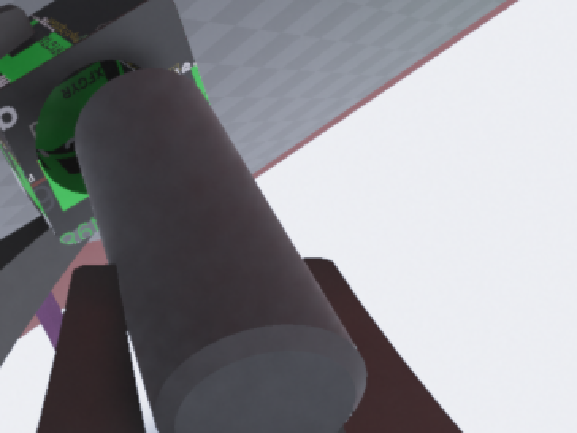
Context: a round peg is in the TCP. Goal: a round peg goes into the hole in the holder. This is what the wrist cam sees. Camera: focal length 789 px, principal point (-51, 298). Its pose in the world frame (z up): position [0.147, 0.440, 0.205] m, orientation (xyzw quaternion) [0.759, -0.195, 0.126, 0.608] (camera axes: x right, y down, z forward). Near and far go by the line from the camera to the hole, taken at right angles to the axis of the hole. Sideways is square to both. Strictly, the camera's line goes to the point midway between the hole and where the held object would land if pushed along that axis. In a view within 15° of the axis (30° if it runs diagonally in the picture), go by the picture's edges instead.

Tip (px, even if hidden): (139, 126)
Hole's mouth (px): (101, 129)
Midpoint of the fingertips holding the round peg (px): (197, 267)
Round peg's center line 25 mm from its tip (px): (171, 201)
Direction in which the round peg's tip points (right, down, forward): [-0.02, -0.64, 0.76]
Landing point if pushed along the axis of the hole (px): (128, 118)
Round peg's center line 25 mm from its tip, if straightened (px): (204, 178)

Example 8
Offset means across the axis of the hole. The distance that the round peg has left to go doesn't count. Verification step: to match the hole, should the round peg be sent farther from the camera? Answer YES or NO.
NO

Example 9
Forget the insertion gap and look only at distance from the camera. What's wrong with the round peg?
Too far from the camera.

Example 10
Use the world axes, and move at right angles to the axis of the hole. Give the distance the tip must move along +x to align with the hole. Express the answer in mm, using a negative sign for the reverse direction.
-6

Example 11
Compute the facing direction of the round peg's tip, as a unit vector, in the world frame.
[0.23, -0.62, -0.75]

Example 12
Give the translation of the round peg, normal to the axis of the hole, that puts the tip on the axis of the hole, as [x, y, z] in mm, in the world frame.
[-5.6, 0.3, -0.3]

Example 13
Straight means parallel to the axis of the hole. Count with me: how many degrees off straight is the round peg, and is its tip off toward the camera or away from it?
3 degrees, away from the camera.

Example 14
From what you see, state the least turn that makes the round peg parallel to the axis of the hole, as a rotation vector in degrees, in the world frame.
[-4, 10, -9]

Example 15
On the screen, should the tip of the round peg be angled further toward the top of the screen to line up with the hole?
No
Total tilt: 14°
